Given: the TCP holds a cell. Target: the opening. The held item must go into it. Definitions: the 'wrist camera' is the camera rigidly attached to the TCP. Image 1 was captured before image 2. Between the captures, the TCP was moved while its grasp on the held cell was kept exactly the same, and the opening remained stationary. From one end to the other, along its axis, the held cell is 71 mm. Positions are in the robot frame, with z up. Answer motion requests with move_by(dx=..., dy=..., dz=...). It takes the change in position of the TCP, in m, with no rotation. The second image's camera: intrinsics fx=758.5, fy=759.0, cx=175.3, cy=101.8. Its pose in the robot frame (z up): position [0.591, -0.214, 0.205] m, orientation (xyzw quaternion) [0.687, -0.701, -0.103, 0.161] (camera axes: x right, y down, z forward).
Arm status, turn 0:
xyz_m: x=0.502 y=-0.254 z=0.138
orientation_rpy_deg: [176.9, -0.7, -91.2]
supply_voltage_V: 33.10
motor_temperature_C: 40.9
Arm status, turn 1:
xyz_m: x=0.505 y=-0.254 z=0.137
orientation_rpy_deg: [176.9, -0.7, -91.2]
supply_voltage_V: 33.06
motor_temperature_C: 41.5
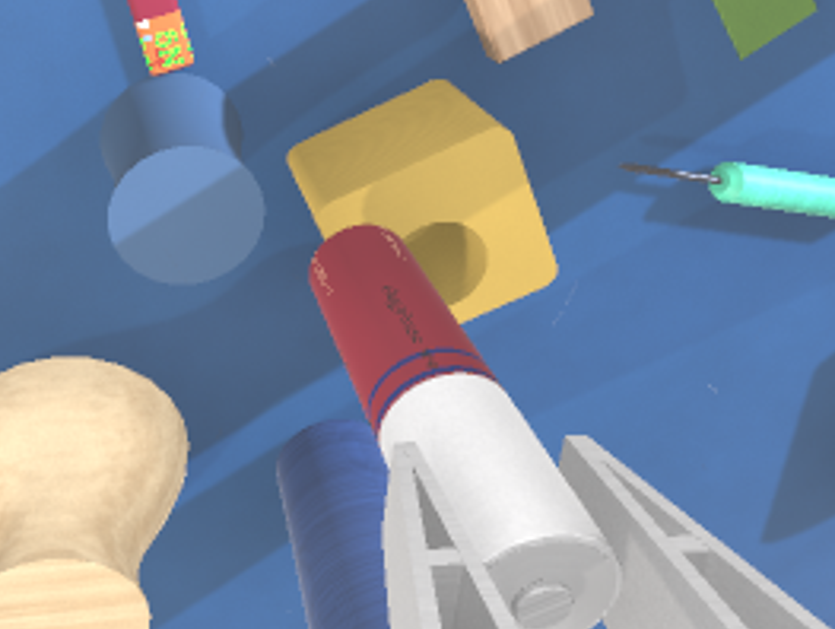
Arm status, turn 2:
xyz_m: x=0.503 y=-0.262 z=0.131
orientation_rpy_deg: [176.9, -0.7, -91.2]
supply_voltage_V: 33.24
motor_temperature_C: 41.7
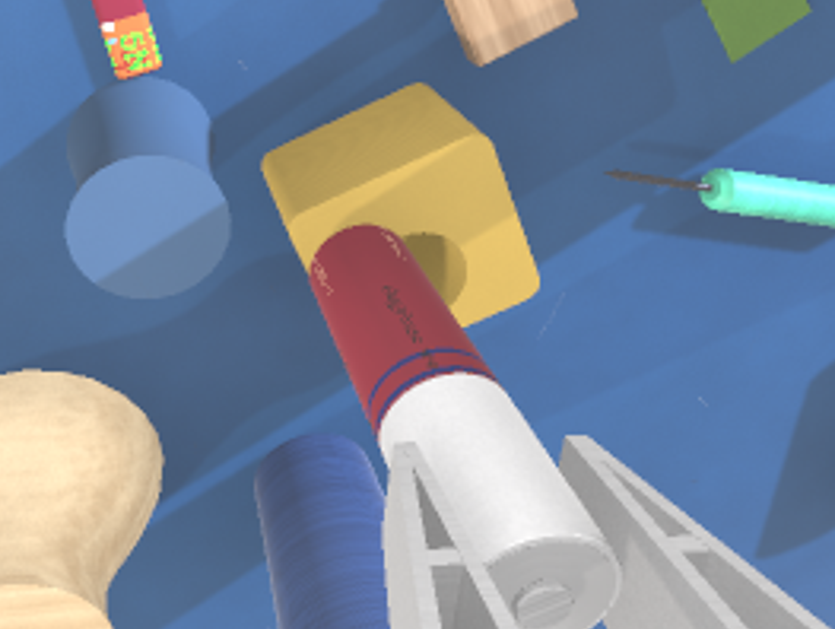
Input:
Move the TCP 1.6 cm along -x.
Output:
move_by(dx=-0.016, dy=0.000, dz=0.000)
